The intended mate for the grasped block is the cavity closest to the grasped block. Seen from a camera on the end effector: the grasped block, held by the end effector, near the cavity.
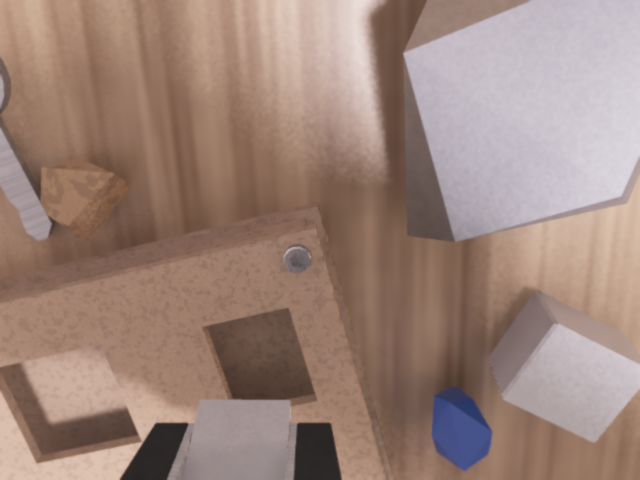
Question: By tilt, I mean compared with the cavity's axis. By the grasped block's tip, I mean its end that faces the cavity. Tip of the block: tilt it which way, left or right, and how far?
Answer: 3° to the right
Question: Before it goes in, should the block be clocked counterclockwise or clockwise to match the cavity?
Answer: counterclockwise
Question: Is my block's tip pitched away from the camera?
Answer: No.
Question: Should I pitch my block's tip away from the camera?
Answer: Yes.
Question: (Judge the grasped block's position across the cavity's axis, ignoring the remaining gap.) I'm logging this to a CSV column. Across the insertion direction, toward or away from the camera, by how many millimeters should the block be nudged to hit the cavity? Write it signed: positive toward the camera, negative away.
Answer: 3
